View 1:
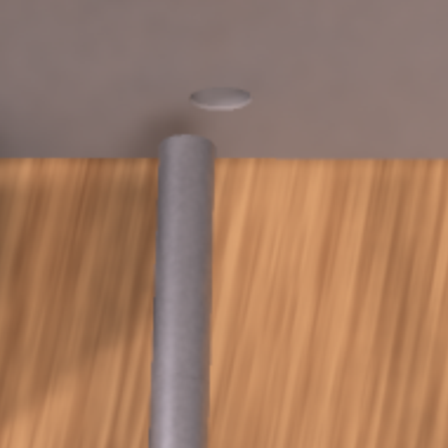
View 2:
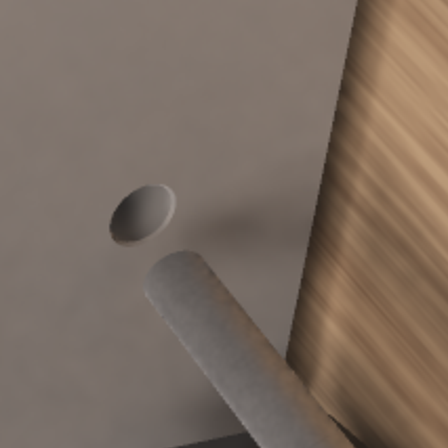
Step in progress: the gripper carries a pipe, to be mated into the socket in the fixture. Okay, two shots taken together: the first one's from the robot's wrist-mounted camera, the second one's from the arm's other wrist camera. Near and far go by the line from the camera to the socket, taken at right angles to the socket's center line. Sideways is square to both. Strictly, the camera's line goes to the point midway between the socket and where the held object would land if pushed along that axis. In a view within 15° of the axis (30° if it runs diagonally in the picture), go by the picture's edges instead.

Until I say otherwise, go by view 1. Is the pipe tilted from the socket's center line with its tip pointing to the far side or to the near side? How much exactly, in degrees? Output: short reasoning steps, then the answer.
If it were straight, the pipe would be seen about 72° from end-on
It's seen about 64° from end-on
Its rear end leans 72 - 64 = 8° to the near side, so its tip points to the far side
=> Far side, 8°
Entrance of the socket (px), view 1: x=220, y=99
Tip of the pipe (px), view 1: x=187, y=147
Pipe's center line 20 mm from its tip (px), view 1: x=182, y=307
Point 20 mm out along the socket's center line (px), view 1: x=220, y=263
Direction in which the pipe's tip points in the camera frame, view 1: [0.04, -0.97, 0.24]
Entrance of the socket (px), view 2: x=143, y=215
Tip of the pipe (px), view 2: x=174, y=276
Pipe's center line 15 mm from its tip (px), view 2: x=246, y=368
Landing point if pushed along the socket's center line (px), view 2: x=140, y=245
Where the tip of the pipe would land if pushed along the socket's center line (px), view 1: x=187, y=99
